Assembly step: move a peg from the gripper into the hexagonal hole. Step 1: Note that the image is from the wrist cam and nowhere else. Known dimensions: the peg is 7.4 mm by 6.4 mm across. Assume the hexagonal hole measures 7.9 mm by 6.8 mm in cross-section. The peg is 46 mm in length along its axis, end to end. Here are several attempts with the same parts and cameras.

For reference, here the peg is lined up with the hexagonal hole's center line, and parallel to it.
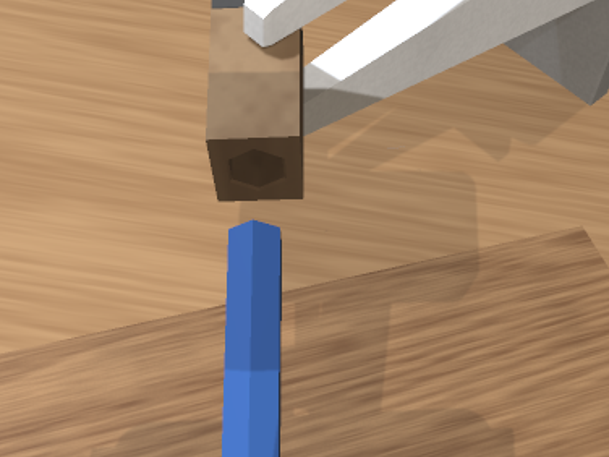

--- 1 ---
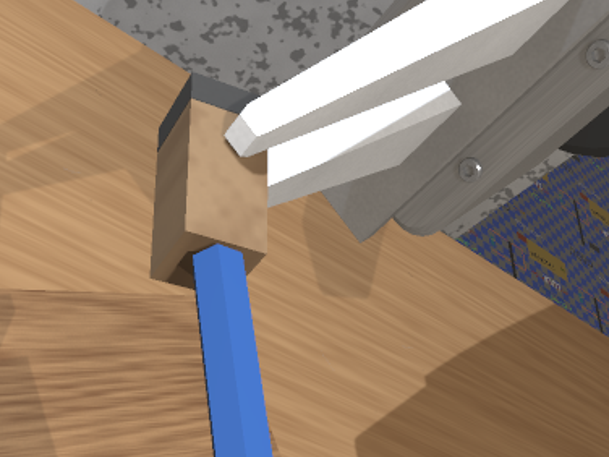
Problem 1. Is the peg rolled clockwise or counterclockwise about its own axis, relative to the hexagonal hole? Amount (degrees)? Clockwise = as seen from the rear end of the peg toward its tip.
counterclockwise, 23°
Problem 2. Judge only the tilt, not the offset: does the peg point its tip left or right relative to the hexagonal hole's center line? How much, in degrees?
left, 7°
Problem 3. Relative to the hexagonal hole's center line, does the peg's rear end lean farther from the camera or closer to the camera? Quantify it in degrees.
closer, 11°
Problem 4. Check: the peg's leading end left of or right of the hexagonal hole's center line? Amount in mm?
right, 1.3 mm
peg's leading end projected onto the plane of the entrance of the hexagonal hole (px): (217,253)
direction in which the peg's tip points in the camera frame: [-0.12, -0.84, 0.53]
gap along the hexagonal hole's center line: 1.6 mm

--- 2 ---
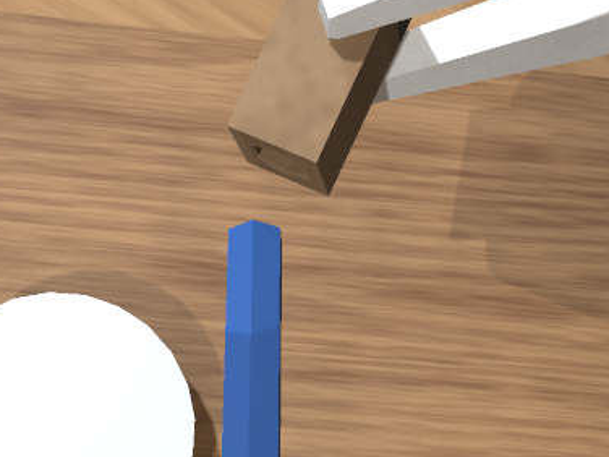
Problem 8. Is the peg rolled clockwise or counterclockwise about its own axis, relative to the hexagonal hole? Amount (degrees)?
clockwise, 1°
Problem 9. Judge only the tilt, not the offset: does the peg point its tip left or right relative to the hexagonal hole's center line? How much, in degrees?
left, 20°
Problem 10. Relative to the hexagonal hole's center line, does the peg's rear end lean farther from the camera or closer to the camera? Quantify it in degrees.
closer, 27°
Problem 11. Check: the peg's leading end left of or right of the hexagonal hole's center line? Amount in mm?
right, 1.1 mm
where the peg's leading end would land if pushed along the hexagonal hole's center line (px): (285,172)
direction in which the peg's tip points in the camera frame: [0.01, -0.93, 0.36]
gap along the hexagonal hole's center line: 8.7 mm

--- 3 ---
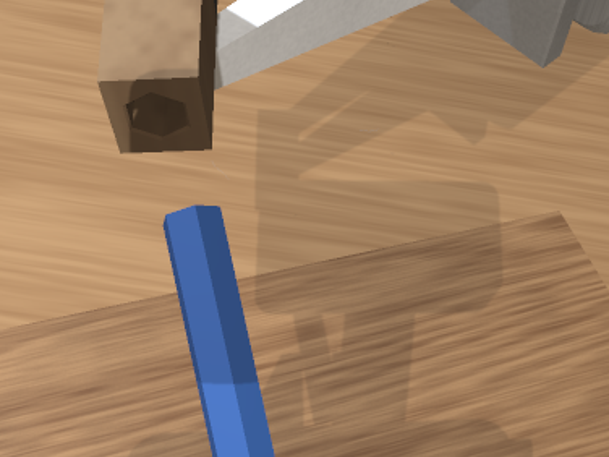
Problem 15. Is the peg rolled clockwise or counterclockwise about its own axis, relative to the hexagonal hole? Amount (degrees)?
clockwise, 13°
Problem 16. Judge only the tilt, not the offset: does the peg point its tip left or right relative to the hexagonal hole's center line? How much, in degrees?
left, 15°
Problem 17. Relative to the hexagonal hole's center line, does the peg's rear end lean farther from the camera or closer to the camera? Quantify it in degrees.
farther, 16°
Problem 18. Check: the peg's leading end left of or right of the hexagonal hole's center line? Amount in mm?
right, 4.6 mm
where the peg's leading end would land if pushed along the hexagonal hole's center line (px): (195,124)
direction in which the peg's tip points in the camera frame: [-0.21, -0.98, 0.06]
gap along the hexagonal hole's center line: 13.0 mm

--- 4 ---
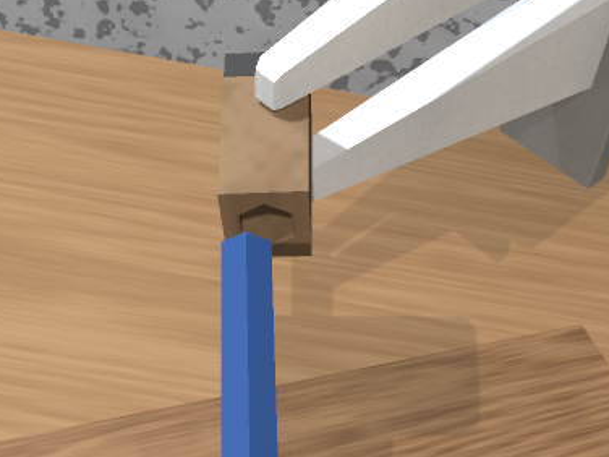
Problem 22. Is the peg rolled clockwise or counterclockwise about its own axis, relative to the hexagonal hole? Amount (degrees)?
clockwise, 5°
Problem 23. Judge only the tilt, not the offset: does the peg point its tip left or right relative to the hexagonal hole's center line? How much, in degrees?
left, 2°
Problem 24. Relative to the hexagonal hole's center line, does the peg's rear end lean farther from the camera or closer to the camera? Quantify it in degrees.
0°
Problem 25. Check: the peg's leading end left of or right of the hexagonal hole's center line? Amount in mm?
left, 2.5 mm
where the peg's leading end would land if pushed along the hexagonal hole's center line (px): (247,218)
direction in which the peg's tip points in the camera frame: [-0.02, -0.89, 0.46]
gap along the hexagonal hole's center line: 5.3 mm

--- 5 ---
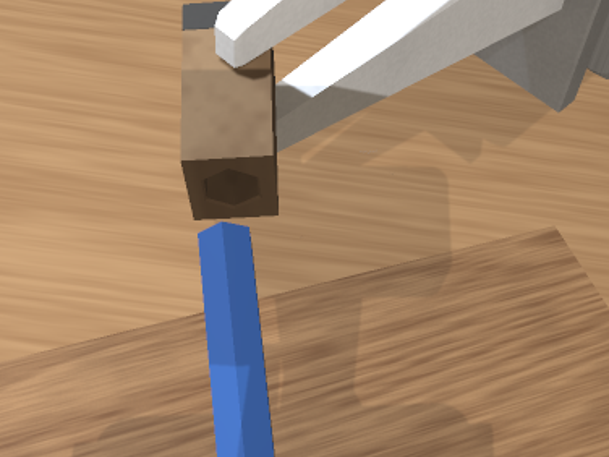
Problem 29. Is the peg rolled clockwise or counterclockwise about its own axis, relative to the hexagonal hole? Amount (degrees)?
0°
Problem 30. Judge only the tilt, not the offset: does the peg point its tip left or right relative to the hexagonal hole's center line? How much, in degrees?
left, 5°
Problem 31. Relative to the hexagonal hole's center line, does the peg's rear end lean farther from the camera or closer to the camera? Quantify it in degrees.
0°
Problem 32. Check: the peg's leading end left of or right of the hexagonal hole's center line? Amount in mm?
left, 0.9 mm
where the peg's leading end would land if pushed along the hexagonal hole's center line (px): (224,179)
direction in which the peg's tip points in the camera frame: [-0.10, -0.93, 0.36]
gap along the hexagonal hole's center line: 8.8 mm

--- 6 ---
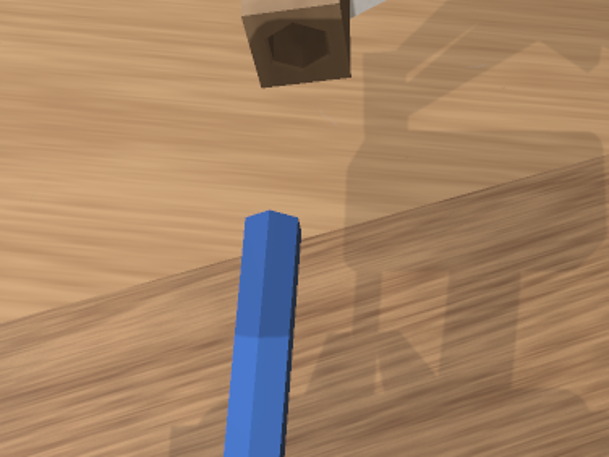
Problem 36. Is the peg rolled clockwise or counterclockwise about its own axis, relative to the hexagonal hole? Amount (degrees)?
clockwise, 2°
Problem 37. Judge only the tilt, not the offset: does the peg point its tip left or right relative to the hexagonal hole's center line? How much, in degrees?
right, 4°
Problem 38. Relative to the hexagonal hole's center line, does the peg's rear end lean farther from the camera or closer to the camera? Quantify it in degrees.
farther, 4°
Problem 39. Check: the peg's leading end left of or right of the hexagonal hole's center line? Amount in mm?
left, 2.9 mm
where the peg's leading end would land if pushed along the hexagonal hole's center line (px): (274,84)
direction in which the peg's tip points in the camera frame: [0.08, -0.97, 0.25]
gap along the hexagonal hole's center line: 20.5 mm

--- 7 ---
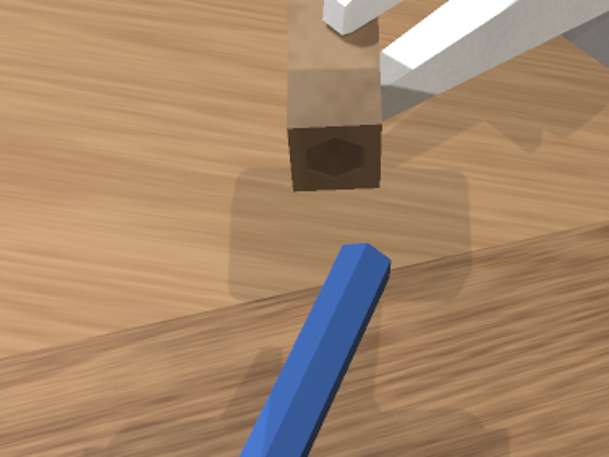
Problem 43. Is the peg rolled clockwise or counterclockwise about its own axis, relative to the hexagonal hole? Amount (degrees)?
clockwise, 1°
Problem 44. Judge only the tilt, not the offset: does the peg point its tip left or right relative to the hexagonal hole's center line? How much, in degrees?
right, 22°
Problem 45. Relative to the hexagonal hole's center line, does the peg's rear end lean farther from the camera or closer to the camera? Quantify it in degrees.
closer, 7°
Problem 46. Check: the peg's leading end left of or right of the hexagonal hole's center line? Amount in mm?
right, 3.6 mm
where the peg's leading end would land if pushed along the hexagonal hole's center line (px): (364,175)
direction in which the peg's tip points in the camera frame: [0.40, -0.83, 0.40]
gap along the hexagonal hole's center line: 13.0 mm
